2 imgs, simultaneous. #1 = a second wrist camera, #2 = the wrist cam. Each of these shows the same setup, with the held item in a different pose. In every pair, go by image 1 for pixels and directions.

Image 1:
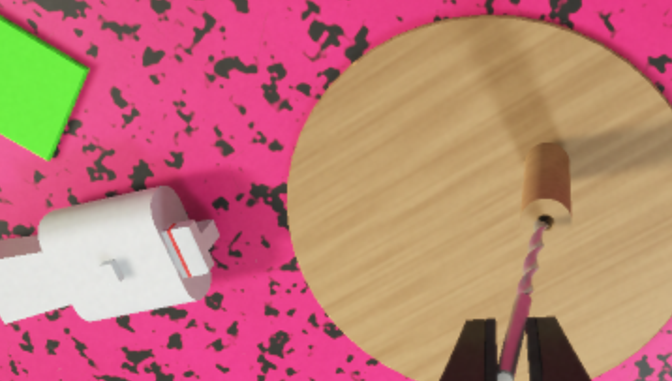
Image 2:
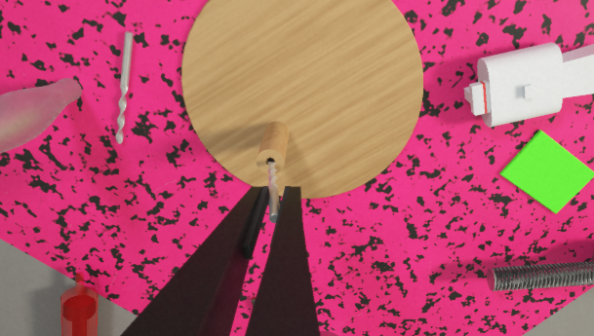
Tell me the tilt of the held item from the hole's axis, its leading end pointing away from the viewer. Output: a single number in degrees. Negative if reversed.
-5
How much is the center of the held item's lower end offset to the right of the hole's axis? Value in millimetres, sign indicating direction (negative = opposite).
-1.1
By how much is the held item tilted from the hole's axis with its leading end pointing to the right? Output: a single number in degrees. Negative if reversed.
+6
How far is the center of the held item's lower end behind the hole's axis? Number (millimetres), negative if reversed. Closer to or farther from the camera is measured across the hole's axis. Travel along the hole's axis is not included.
-0.1
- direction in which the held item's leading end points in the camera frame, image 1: [0.16, -0.55, 0.82]
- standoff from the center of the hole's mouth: 1.2 mm

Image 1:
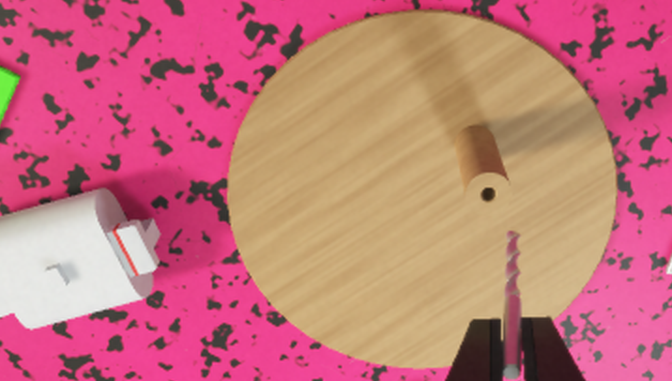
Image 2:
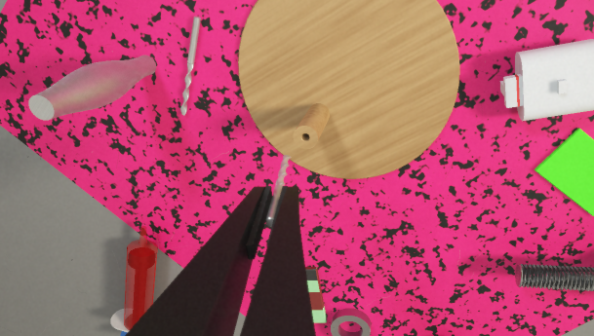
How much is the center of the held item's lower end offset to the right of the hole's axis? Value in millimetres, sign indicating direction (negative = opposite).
+3.4
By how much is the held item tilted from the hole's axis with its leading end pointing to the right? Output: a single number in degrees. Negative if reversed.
+8
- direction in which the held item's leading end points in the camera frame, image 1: [0.02, -0.49, 0.87]
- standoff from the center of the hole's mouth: 26.9 mm

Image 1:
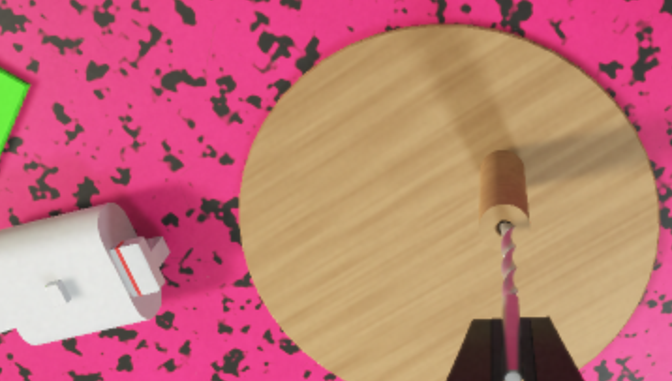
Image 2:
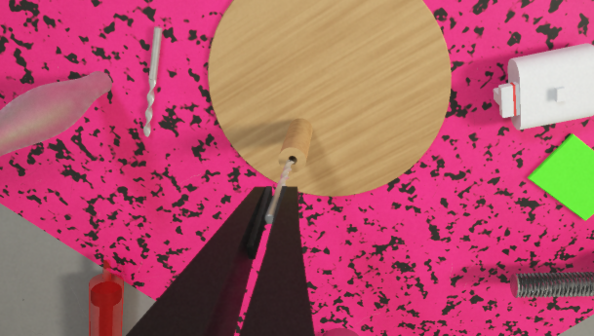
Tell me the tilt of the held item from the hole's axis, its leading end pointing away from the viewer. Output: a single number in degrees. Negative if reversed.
-5
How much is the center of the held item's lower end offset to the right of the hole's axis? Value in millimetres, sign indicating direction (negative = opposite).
+1.0
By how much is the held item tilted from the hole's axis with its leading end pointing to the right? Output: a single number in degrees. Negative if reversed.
0
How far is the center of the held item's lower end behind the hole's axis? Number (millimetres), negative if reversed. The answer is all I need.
-0.7
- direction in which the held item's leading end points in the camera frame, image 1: [-0.01, -0.54, 0.84]
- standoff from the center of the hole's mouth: 0.2 mm
